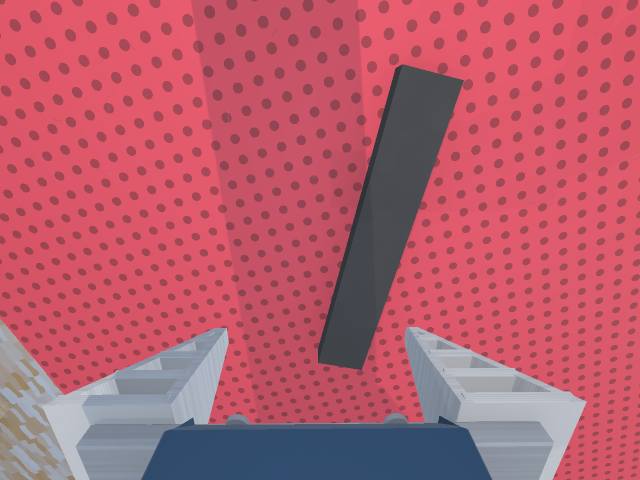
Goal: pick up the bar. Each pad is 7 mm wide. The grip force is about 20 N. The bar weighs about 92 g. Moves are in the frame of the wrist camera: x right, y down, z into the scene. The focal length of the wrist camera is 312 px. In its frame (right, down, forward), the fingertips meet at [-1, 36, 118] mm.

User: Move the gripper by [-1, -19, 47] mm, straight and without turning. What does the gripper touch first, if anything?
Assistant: Nothing

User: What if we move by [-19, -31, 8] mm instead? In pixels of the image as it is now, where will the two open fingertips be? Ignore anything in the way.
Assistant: [187, 252] and [352, 252]

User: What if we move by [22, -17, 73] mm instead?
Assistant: [299, 270] and [408, 270]

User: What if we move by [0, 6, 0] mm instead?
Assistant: [227, 352] and [405, 351]
